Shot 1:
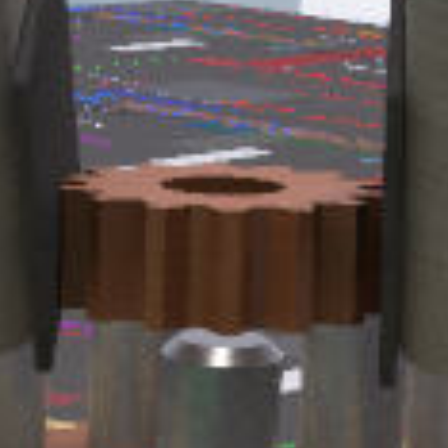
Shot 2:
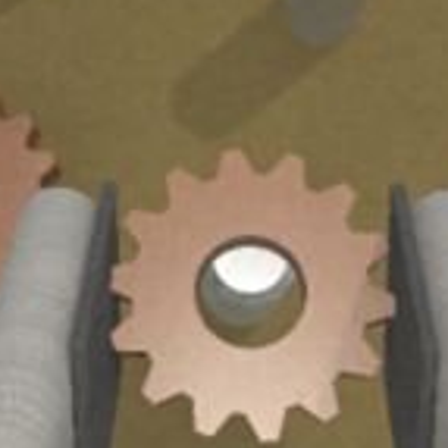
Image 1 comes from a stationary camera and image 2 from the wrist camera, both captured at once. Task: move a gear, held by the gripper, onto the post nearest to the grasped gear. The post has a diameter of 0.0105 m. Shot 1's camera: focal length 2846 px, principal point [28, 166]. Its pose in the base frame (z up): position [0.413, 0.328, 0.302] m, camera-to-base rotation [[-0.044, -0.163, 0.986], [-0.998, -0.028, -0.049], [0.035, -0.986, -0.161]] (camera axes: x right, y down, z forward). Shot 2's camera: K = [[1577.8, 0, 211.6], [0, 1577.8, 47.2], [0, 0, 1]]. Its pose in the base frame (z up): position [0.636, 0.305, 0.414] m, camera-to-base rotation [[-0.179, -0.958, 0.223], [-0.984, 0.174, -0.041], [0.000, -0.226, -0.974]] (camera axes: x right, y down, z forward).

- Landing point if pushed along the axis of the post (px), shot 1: [217, 350]
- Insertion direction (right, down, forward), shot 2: [0.00, 0.23, 0.97]
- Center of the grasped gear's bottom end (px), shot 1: [219, 302]
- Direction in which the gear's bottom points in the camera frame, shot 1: [-0.02, 0.99, 0.14]
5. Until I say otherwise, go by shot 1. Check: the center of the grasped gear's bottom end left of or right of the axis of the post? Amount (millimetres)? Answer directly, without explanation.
Left, 0.5 mm
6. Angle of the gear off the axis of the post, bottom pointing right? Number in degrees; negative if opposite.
1
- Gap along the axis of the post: 4.1 mm
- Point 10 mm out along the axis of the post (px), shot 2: [252, 243]
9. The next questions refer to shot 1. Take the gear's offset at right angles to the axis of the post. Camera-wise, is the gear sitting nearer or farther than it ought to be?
nearer
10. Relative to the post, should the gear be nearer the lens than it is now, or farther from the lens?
Farther
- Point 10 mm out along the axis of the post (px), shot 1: [228, 222]
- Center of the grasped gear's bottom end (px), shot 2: [250, 300]
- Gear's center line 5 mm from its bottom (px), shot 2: [250, 296]
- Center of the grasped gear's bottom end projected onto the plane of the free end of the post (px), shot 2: [249, 303]
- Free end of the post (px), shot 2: [250, 253]
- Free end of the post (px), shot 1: [223, 337]
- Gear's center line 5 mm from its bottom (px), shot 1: [220, 243]
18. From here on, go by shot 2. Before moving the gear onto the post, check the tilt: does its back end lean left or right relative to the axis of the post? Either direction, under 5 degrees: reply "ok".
ok
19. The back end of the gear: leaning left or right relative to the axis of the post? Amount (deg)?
Left, 1 degree
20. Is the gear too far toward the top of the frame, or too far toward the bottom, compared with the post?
Too far toward the bottom
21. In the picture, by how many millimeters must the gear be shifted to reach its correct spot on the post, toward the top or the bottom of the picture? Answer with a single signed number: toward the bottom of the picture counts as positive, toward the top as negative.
-5.2 mm
